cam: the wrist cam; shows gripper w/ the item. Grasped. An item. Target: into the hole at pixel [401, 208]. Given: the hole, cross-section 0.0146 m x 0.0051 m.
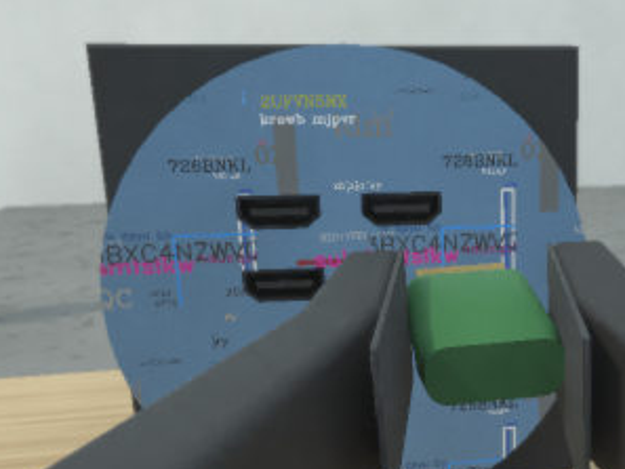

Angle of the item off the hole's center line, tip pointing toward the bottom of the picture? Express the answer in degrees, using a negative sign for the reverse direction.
-6

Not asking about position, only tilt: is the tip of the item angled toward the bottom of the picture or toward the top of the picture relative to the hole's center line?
Up

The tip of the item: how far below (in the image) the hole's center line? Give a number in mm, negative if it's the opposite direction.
6.1

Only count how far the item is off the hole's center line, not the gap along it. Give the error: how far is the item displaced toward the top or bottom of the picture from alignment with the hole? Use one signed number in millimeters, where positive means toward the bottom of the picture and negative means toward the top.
+6.1 mm
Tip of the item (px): (459, 278)
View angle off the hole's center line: 8°

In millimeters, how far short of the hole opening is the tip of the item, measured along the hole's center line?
Hard to tell when looking along the axis: about 27 to 46 mm. A side view would help.
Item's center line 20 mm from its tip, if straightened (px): (476, 308)
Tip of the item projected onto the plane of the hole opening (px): (436, 237)
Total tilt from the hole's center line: 6°
